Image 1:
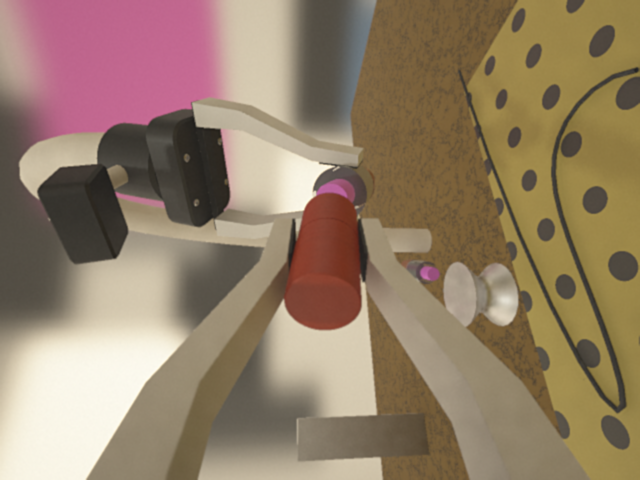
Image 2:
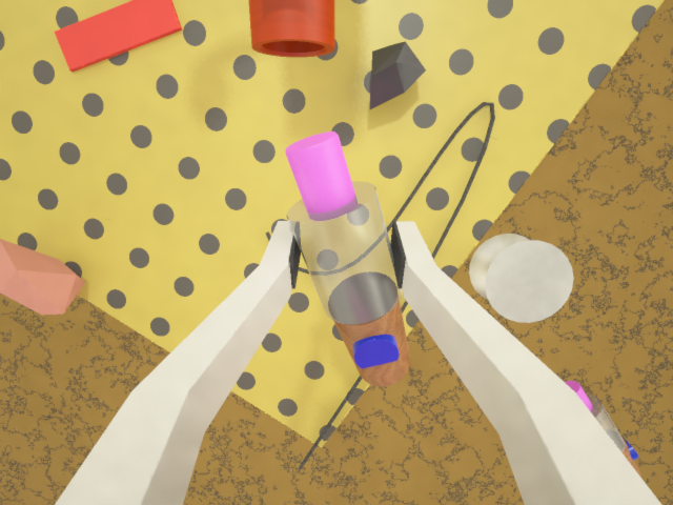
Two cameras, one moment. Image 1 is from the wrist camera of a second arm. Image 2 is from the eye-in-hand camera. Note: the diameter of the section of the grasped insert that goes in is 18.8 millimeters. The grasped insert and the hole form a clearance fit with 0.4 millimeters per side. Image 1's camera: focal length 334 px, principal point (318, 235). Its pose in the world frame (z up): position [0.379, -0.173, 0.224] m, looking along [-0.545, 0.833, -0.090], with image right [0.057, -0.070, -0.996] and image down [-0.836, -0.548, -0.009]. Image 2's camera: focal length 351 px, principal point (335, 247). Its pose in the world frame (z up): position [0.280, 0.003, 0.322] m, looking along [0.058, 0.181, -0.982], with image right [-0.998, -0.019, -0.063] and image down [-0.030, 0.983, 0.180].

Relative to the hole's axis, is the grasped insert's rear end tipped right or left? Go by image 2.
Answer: right
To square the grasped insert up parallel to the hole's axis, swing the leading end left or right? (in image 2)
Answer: right
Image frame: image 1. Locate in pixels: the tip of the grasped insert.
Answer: (331, 200)
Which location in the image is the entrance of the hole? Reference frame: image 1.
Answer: (329, 217)
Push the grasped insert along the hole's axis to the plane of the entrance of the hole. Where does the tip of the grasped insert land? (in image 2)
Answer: (308, 49)
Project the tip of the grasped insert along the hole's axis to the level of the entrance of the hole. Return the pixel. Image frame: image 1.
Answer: (329, 225)
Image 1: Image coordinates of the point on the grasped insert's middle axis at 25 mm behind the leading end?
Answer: (339, 194)
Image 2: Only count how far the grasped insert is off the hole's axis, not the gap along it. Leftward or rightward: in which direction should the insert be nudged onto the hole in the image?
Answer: Leftward
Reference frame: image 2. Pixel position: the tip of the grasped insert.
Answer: (310, 141)
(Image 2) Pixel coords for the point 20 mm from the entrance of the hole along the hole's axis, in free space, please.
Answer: (296, 117)
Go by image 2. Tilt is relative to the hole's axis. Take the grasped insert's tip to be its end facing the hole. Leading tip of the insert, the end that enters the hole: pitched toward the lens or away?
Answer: Toward the lens
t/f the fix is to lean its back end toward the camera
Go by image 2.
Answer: true
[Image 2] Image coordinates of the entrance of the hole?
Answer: (293, 49)
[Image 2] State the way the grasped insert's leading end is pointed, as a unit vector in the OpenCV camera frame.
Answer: [-0.29, -0.84, -0.46]
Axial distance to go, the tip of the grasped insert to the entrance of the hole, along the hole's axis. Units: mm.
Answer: 27.4 mm
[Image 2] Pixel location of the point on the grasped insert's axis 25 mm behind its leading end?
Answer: (332, 207)
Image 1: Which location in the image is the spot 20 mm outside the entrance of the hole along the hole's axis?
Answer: (331, 198)
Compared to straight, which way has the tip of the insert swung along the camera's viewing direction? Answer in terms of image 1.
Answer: Toward the camera
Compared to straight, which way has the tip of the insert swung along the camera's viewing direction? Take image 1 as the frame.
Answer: Toward the camera
